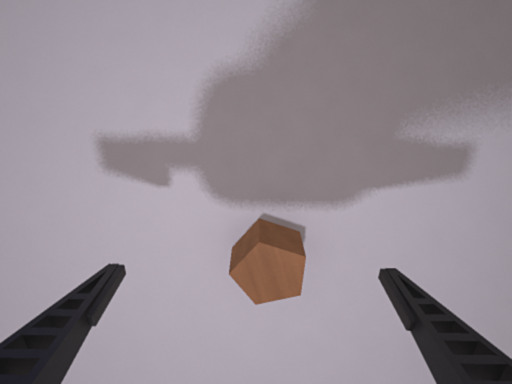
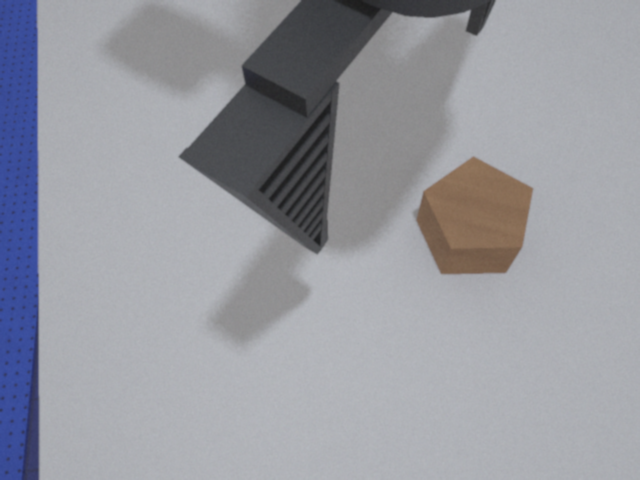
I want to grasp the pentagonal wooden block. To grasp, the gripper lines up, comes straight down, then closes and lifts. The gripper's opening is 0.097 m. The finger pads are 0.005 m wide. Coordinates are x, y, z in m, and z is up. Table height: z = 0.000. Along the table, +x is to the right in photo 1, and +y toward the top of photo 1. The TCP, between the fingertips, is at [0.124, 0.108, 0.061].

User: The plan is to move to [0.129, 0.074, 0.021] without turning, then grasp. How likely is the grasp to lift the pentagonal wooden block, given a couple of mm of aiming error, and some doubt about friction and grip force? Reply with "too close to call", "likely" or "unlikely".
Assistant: likely

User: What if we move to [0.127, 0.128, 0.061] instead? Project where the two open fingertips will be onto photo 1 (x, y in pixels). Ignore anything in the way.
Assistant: [126, 224] and [397, 228]

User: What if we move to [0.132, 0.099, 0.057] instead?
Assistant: [153, 280] and [391, 284]
